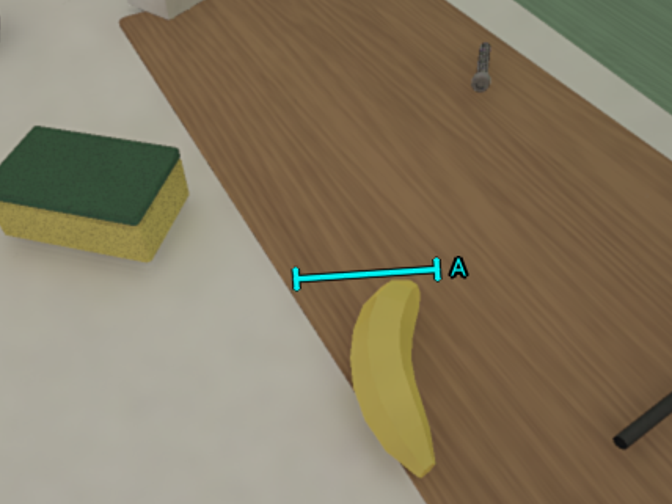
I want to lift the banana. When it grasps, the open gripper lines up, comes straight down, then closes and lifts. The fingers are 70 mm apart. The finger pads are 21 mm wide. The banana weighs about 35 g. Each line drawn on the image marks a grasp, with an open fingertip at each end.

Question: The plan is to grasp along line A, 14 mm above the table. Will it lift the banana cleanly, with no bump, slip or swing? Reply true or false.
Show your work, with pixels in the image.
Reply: Open fingertips: (296, 279) and (437, 269)
Way in: clear.
The fingers overlap it by 5 mm from their tips.
They meet a corner or a slope.
That's too steep for friction to hold.
Answer: false
